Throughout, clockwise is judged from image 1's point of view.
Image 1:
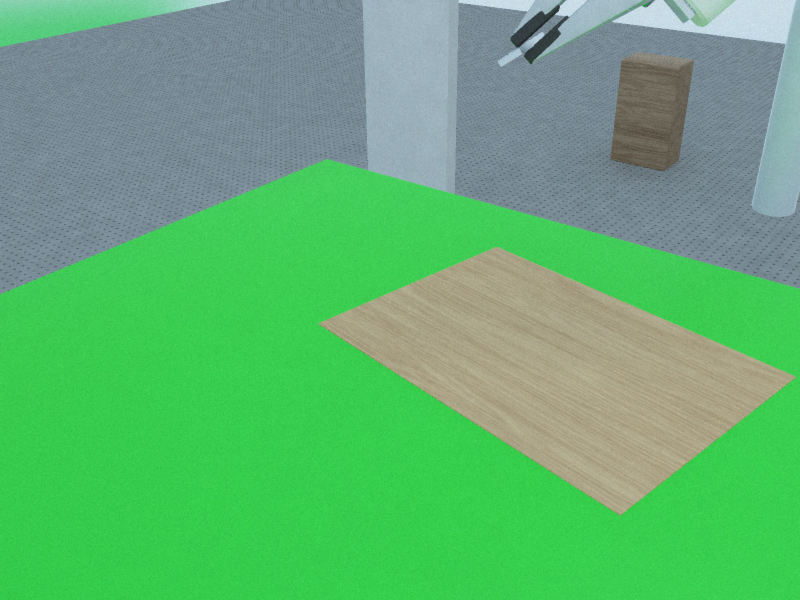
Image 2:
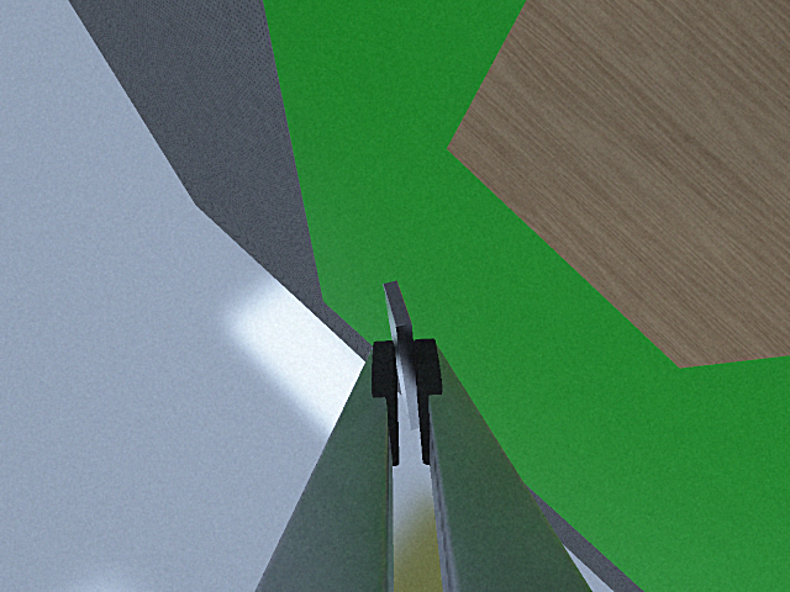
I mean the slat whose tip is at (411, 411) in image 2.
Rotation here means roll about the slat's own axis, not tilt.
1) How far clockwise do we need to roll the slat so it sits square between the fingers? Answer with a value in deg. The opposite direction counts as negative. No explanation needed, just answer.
-12

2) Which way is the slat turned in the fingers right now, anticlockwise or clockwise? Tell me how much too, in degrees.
clockwise, 12°
